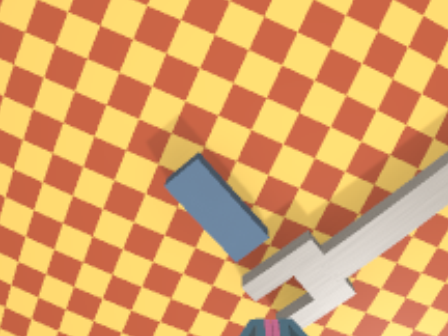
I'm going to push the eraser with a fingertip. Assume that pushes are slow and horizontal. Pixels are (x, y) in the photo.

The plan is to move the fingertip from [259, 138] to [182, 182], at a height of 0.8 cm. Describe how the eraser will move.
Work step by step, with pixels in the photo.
In the photo, it goes mostly left.
The center of mass is at [217, 208].
The push's line passes above the center of mass.
Pushing left, above the center of mass, turns it counterclockwise.
Answer: It slides, and turns counterclockwise by about 30° (seen from above).
